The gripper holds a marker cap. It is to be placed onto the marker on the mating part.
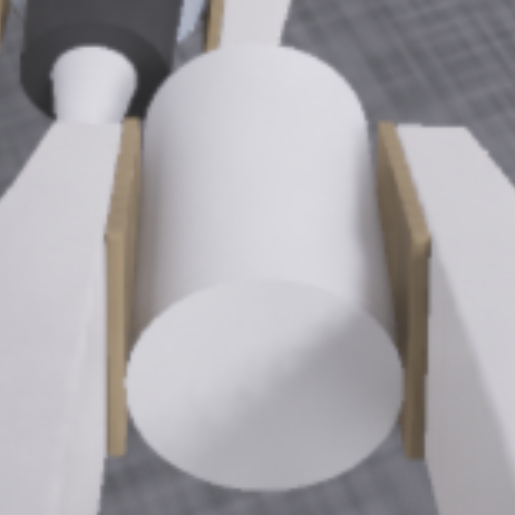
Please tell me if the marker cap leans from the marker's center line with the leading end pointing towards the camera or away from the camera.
away

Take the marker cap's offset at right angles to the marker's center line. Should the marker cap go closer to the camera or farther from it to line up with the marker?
Farther

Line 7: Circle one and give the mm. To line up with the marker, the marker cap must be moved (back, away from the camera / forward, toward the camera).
Back, away from the camera, 6.2 mm

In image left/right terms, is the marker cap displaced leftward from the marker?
No

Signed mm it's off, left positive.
-14.9 mm

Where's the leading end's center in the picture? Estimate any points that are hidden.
(255, 136)

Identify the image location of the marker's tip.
(85, 143)

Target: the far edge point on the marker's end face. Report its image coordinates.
(84, 161)

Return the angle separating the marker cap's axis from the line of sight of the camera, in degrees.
36 degrees

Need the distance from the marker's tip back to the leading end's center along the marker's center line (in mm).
3.4 mm

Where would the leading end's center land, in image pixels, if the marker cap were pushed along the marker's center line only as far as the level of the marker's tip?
(255, 107)

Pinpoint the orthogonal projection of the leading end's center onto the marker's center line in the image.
(81, 172)

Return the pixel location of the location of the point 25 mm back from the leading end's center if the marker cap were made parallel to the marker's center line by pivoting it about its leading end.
(251, 394)
